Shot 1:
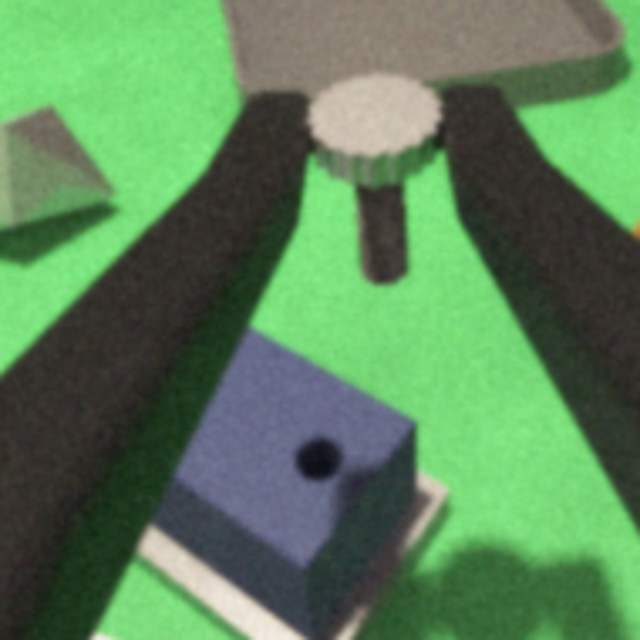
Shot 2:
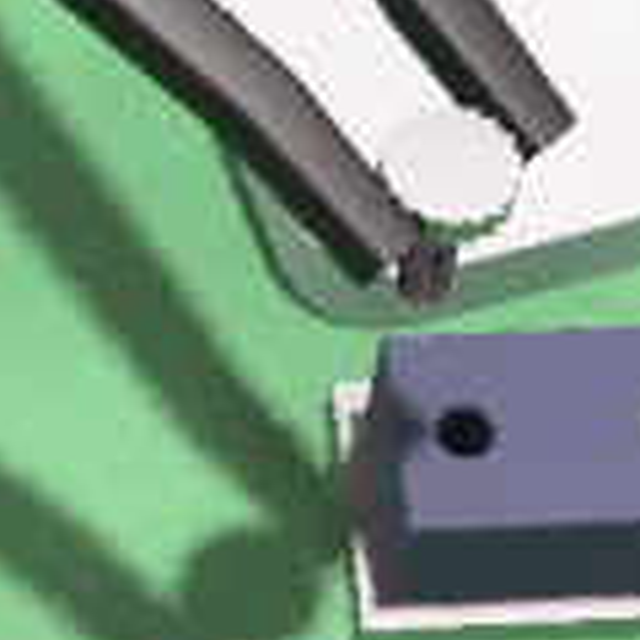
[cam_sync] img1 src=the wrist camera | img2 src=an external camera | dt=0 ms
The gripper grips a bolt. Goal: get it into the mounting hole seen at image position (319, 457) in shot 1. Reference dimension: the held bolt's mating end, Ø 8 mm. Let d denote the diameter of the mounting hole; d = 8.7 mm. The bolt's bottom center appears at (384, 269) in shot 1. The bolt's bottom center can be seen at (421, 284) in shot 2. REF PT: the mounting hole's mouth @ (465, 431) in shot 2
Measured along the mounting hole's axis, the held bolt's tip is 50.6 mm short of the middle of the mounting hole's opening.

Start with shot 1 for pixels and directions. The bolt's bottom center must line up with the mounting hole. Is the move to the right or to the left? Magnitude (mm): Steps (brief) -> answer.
Bottom at (384, 269), mounting hole at (319, 457)
Gap along the axis ≈ 50.6 mm
Pushed straight in, it lands at (390, 477)
Its miss has a component of 69.5 px to the right
Scale that way ≈ 5.54 px/mm
Offset = 69.5 / 5.54 = 12.5 mm
Final answer: Left, 12.5 mm
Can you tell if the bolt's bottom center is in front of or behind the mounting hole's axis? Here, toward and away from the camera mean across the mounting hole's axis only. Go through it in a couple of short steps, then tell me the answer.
Shot 1: bottom at (384, 269), mounting hole at (319, 457)
Shot 2: bottom at (421, 284), mounting hole at (465, 431)
Let g be the gap along the axis, d the offset away from shot 1's camera, and s the offset to the right in shot 1
s ≈ 12.6 mm
In shot 1 it looks 24.8 mm out along the axis: 0.59 g + 0.81 d - 0.04 s = 24.8
In shot 2 it looks 18.1 mm out along the axis: 0.5 g - 0.43 d - 0.75 s = 18.1
Solving: g = 50.4 mm, d = -5.5 mm
Final answer: In front
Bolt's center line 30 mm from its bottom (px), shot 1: (375, 113)
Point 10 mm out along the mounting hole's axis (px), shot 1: (316, 421)
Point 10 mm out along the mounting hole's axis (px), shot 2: (473, 398)
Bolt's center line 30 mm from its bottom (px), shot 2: (451, 164)
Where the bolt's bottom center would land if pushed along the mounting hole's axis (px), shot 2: (381, 456)
